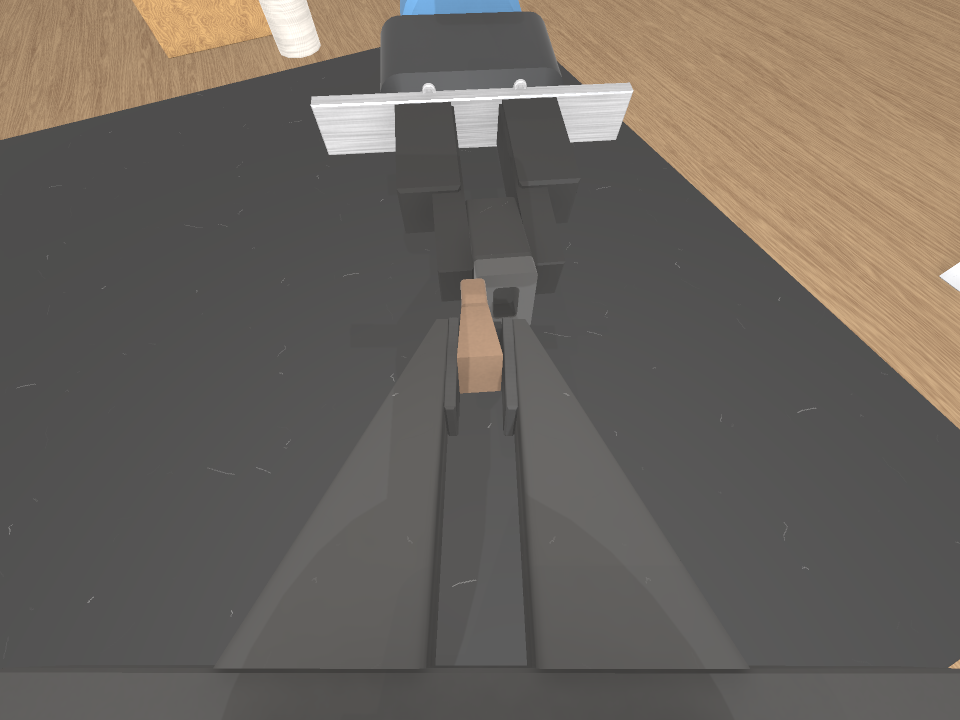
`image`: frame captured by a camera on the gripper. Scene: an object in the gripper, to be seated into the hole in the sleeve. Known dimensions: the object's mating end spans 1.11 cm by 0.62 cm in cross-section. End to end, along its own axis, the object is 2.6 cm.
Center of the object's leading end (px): (472, 294)
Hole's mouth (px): (505, 303)
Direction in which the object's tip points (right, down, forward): [-0.07, -0.79, 0.62]
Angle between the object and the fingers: 4 deg
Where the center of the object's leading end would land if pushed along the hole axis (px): (471, 280)
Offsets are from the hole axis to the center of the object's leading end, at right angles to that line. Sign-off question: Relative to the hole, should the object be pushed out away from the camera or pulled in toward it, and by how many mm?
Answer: Out away from the camera, 10.8 mm
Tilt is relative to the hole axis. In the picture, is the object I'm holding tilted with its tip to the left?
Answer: No
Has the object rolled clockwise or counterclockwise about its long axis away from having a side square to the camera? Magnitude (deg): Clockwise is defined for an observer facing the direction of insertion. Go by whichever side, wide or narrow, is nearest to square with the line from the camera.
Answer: Clockwise, 3 deg
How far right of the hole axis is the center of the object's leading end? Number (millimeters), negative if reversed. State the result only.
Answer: -8.4
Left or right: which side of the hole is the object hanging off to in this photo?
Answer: left
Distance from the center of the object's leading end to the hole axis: 13.7 mm
